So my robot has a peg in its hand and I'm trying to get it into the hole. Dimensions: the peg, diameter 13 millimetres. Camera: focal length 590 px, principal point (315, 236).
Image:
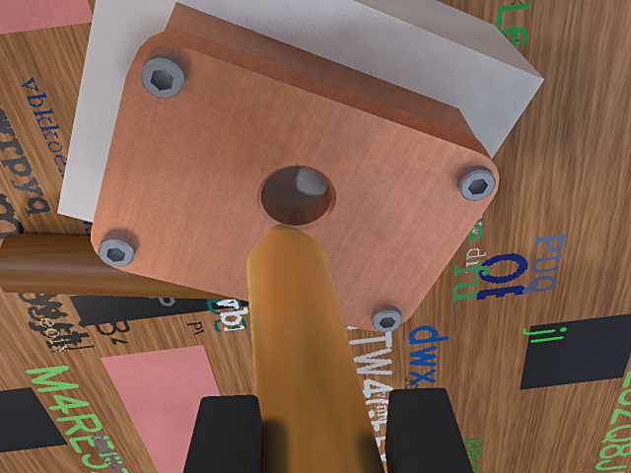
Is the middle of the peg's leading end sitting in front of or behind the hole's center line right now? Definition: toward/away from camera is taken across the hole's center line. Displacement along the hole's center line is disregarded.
Behind

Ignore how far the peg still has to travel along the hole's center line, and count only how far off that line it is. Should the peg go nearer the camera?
Yes

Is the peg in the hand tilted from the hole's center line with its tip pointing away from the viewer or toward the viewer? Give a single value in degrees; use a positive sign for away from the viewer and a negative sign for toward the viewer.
5

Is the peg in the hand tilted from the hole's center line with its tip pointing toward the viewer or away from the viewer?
Away

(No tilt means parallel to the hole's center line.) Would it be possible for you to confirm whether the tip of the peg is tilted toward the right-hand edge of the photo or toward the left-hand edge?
It is tilted toward the left-hand edge.

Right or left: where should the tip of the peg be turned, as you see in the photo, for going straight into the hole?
right
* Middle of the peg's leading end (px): (282, 238)
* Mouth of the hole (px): (296, 199)
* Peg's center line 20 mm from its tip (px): (294, 313)
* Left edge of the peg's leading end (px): (264, 240)
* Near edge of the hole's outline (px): (295, 169)
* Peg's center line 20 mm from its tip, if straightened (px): (284, 322)
